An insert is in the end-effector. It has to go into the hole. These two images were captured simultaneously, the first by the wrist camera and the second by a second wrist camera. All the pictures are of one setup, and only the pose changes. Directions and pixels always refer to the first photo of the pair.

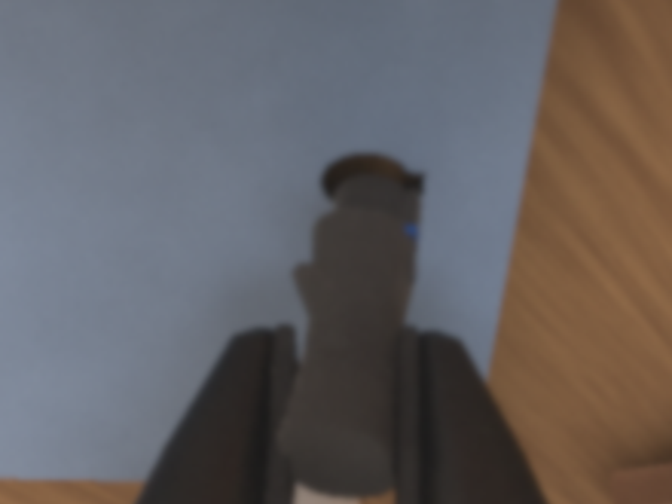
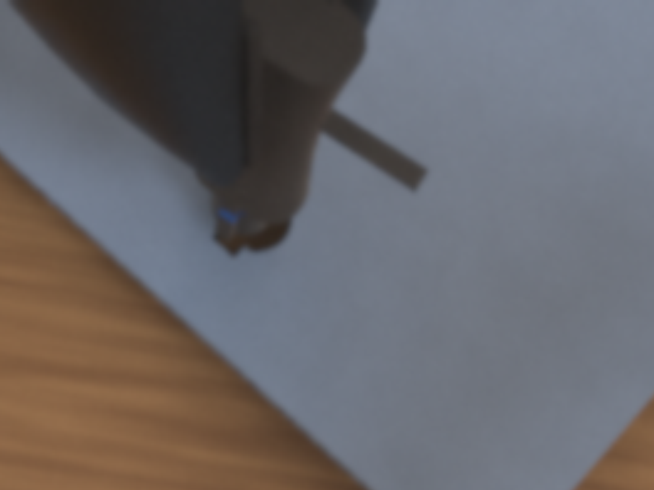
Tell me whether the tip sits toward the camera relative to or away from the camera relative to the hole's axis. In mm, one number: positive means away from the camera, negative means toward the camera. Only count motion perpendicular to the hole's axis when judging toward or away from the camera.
1.5

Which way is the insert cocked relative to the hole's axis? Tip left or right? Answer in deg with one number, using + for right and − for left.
5

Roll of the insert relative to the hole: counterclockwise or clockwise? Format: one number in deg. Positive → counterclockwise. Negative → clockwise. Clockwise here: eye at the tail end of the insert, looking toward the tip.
11

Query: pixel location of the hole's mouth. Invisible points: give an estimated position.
(366, 183)

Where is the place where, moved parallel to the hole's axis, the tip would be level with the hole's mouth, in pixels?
(372, 193)

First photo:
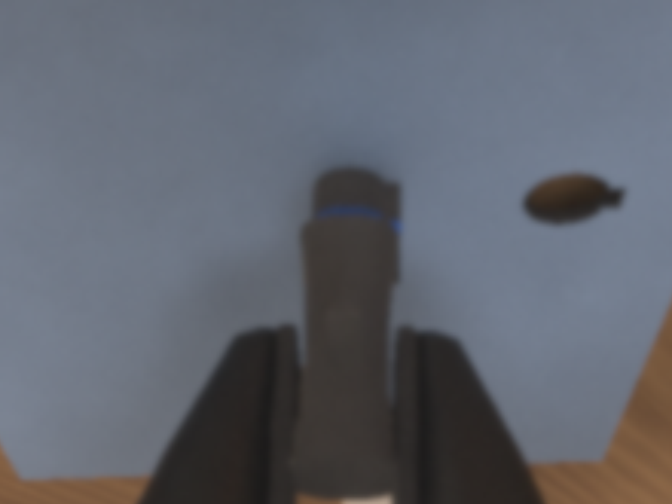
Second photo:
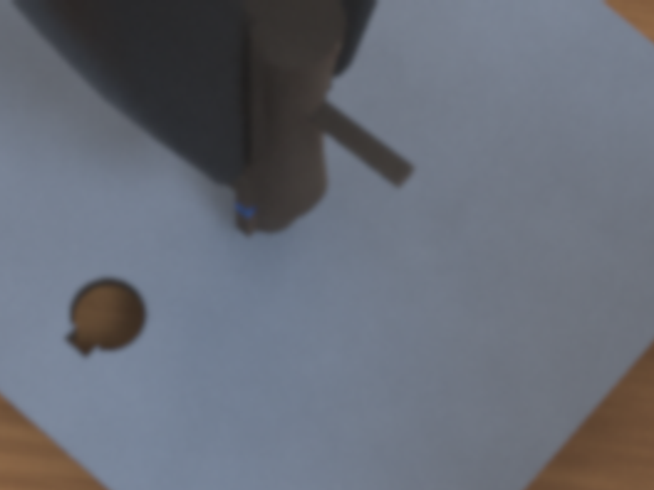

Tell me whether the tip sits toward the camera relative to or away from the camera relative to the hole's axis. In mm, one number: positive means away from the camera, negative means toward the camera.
-8.1

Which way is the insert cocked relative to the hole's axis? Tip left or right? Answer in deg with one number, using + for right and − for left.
4

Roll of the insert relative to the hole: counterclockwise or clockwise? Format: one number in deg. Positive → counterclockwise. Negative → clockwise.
0

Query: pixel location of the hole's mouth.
(567, 200)

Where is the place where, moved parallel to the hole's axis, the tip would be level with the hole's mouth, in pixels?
(349, 173)

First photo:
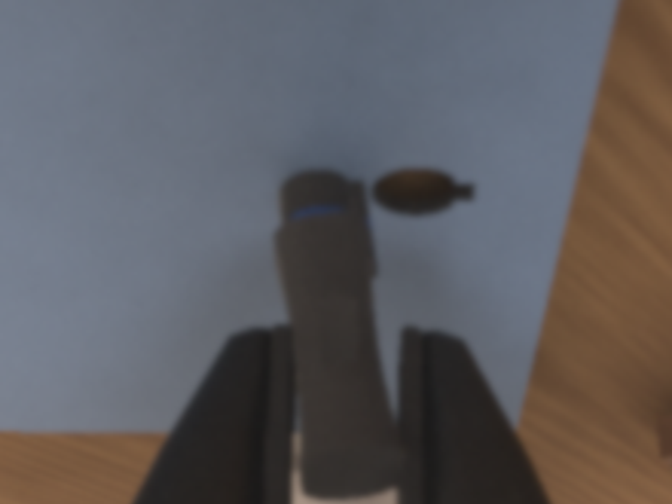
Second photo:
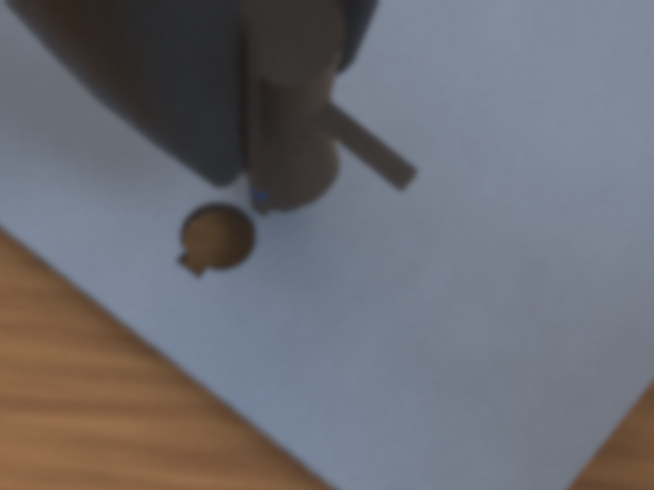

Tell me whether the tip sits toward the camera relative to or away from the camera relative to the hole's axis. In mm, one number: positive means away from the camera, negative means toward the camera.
-1.6

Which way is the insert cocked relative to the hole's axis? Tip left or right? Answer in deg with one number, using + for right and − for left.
-8

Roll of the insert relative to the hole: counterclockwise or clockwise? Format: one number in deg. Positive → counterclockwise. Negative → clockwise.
-2

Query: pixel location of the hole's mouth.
(416, 192)

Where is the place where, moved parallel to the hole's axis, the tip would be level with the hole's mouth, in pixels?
(314, 182)

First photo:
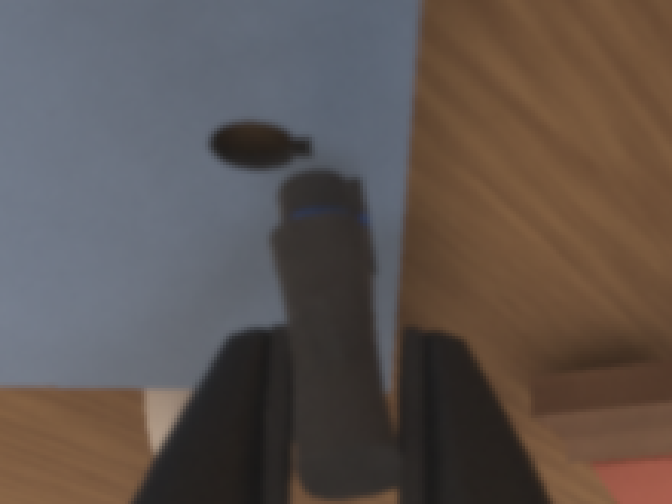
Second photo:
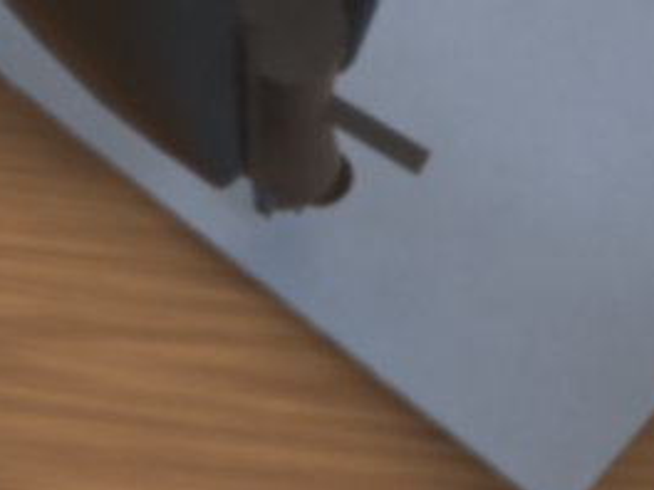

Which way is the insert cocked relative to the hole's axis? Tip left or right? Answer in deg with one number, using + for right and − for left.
-8

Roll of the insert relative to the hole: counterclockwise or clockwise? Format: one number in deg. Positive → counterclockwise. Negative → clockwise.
8

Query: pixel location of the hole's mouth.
(254, 146)

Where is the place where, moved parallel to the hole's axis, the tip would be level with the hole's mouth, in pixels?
(315, 149)
